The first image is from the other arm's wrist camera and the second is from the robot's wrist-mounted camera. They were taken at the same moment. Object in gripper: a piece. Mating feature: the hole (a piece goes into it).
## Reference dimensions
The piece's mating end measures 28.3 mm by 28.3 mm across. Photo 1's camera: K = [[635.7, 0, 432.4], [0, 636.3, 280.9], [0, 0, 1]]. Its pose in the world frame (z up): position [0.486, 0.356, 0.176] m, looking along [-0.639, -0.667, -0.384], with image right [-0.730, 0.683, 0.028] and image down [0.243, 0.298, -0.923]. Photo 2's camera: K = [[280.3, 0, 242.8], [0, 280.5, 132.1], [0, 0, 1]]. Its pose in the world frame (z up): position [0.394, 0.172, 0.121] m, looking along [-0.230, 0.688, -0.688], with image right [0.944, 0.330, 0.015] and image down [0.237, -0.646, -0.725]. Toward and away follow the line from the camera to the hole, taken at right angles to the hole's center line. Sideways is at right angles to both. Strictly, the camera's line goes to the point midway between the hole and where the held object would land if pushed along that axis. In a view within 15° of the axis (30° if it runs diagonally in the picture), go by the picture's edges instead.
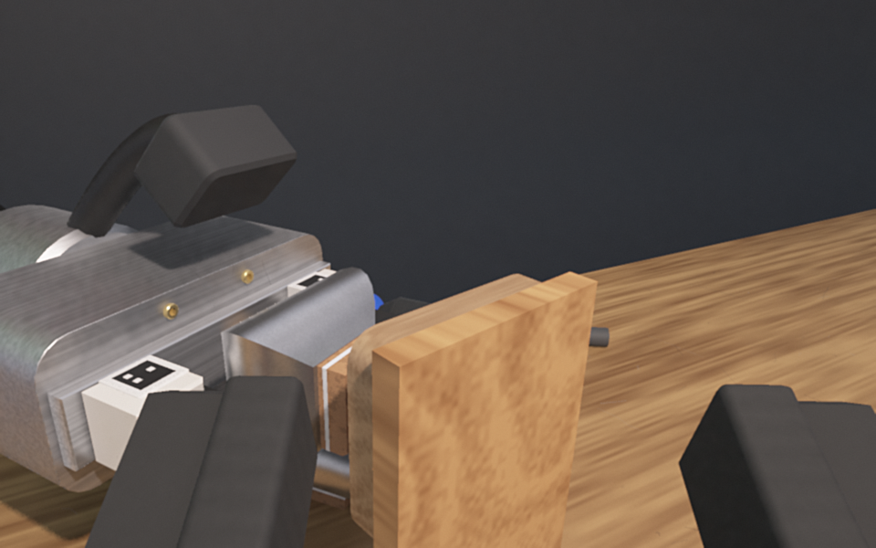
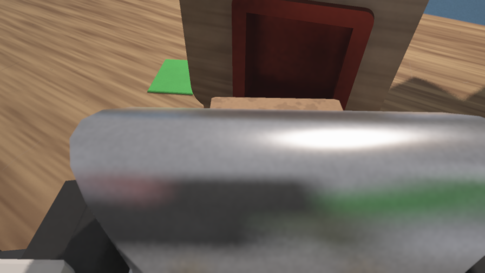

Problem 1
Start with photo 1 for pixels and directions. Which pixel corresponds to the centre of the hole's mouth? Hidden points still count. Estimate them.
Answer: [428, 406]
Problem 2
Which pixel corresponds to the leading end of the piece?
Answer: [372, 394]
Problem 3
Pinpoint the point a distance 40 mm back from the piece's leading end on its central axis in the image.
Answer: [271, 360]
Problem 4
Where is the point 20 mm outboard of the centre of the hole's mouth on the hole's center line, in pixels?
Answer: [383, 377]
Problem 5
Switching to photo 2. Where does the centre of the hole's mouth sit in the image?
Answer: [290, 67]
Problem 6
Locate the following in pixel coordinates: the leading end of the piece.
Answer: [269, 139]
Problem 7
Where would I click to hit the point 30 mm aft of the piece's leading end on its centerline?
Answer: [279, 256]
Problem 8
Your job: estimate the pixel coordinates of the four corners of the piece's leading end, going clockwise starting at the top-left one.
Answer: [215, 97], [333, 99], [312, 173], [220, 171]
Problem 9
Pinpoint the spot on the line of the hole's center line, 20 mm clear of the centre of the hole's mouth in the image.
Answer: [273, 106]
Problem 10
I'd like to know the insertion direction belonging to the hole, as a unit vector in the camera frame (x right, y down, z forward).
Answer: [0.33, -0.65, 0.69]
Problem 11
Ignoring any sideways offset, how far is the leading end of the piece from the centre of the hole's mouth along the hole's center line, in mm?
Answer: 24.3 mm
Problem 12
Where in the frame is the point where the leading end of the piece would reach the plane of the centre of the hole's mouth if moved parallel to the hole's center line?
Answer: [290, 89]
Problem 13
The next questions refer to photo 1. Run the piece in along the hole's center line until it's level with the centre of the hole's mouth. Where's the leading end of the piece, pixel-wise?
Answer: [425, 430]
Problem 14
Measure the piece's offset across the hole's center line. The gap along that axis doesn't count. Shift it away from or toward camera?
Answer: Toward
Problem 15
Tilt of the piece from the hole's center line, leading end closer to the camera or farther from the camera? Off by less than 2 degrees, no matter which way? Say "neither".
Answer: Farther
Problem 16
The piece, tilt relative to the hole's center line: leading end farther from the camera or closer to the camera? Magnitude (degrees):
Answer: Farther, 13 degrees
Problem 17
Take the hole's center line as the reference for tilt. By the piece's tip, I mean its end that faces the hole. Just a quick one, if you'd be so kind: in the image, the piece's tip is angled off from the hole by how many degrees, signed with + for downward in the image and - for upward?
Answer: -13°
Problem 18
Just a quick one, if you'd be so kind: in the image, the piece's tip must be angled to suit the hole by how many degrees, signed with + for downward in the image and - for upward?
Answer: +13°
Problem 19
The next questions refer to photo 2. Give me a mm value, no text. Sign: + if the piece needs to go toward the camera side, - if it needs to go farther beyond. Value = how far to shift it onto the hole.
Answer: 7.2
